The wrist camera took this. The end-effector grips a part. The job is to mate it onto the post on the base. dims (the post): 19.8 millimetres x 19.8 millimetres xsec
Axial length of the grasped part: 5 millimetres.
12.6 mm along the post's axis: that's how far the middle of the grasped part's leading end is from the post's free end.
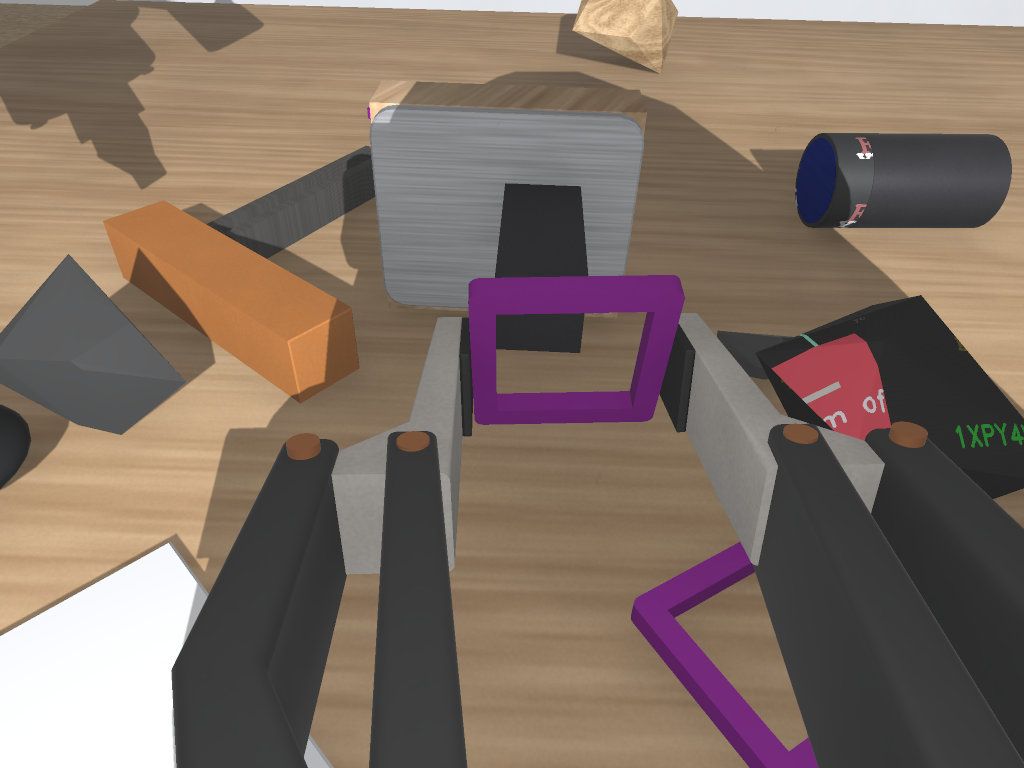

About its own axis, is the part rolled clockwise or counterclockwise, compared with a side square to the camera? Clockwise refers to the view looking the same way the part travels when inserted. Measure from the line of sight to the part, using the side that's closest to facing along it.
Clockwise
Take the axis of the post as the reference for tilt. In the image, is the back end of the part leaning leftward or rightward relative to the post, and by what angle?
Rightward, 3°
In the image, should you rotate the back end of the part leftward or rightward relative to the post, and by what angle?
Leftward, 3°
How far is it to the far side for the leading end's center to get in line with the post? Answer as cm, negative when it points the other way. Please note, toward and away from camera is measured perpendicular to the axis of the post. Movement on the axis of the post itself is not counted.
0.0
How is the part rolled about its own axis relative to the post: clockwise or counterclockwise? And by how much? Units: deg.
Counterclockwise, 1°
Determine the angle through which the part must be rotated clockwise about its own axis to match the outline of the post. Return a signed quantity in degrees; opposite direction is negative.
+1
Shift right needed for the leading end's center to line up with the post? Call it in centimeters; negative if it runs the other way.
-0.6
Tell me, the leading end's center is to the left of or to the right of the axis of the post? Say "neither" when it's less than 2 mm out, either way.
Right
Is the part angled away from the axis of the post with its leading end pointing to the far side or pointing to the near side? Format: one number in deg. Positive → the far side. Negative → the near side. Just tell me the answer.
-12
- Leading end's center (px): x=567, y=347
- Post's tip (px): x=539, y=315
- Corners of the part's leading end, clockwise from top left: x=468, y=277, x=682, y=273, x=648, y=404, x=474, y=407
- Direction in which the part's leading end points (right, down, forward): [-0.02, -0.78, 0.63]
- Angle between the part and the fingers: 23°
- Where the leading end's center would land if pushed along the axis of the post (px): x=566, y=313
